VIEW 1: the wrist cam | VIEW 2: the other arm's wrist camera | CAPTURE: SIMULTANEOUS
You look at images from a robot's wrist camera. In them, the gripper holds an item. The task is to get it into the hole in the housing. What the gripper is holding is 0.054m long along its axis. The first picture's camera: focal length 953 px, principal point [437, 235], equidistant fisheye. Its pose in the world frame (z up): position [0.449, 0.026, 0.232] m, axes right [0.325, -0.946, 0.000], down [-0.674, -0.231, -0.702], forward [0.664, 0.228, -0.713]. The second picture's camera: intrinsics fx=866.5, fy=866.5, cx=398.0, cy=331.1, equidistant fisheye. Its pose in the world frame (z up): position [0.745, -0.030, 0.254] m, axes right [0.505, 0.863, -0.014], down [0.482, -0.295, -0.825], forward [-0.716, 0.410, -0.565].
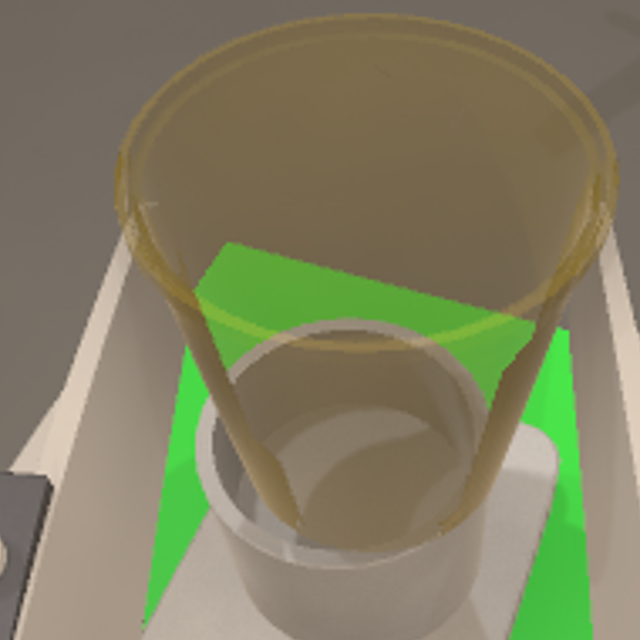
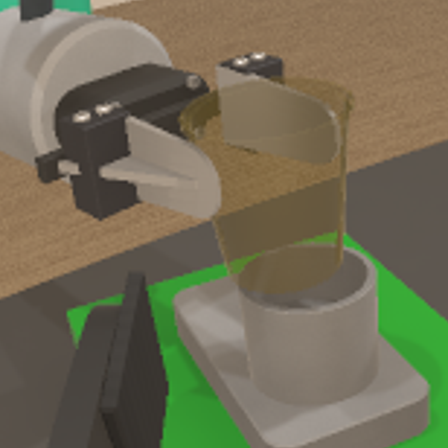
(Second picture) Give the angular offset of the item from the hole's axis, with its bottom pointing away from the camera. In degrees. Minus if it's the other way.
1
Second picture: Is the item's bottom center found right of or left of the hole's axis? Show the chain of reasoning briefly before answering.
Bottom at [284, 261], hole at [306, 274]
Gap along the axis ≈ 5.9 mm
Pushed straight in, it lands at [286, 277]
Its miss has a component of 20.5 px left
Scale that way ≈ 3.05 px/mm
Offset = 20.5 / 3.05 = 6.7 mm
Answer: Left
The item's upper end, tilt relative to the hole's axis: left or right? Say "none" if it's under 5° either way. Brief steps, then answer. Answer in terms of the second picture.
Bottom at [284, 261]
50 mm back along its center line: [267, 117]
If it were straight, that would be at [272, 116]
The difference has a component of 4.8 px left
At about 3.37 px/mm, that's 4.8 / 3.37 = 1.4 mm
Its upper end leans asin(1.4 / 50) = 2° that way, so its bottom points right
Answer: none
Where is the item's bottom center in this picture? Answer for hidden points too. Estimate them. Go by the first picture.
[373, 435]
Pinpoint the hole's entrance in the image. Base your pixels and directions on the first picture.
[342, 432]
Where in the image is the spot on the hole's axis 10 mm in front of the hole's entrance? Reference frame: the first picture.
[336, 394]
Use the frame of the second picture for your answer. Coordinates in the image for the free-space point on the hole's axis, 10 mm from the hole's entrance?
[304, 248]
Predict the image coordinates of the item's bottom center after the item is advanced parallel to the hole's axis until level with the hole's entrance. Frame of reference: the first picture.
[375, 456]
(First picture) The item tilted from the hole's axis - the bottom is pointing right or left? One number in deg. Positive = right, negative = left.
-2
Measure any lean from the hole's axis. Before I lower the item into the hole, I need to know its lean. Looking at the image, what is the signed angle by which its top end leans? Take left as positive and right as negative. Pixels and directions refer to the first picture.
-2°
